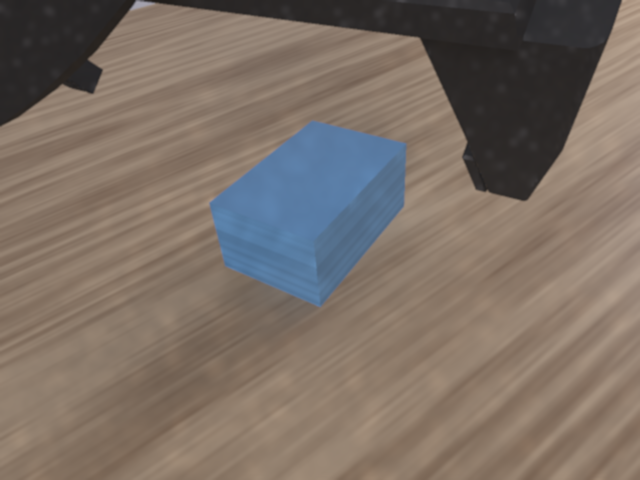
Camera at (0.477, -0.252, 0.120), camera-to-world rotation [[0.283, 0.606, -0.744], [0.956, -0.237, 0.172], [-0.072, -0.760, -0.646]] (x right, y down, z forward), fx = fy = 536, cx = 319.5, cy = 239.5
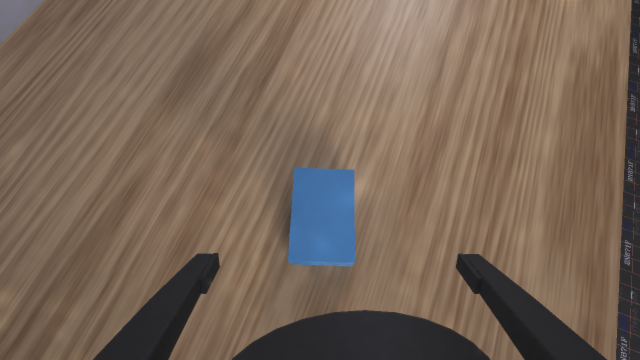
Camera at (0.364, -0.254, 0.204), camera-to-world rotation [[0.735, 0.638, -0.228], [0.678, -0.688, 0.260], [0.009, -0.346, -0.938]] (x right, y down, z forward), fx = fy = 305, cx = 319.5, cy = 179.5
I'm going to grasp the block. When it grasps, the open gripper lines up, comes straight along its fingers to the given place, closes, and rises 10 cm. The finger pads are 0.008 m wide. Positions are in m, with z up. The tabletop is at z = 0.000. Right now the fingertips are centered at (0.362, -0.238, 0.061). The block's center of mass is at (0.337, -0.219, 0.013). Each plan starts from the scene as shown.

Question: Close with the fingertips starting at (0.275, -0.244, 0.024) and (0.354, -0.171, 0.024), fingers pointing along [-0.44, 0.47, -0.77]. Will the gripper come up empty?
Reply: No.

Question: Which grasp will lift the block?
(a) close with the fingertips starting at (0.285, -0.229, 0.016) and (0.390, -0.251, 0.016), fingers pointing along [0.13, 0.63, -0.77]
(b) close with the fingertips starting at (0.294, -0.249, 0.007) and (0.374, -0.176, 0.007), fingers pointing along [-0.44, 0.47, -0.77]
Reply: (b)

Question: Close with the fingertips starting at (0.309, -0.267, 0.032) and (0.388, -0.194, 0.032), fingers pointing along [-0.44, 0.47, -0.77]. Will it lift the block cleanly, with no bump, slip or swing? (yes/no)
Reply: no

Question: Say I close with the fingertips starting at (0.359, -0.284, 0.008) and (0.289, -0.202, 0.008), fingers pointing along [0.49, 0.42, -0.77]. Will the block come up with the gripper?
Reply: No.

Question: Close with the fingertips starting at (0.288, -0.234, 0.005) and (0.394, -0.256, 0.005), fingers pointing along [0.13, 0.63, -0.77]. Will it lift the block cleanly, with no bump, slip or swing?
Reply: No.

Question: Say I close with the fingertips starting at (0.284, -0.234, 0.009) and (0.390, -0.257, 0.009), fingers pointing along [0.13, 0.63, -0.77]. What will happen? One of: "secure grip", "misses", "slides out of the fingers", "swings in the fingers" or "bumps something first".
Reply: slides out of the fingers

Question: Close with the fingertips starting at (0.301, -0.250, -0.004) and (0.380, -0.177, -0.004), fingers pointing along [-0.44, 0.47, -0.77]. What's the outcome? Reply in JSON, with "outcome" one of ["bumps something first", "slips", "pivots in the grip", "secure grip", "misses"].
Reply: {"outcome": "bumps something first"}
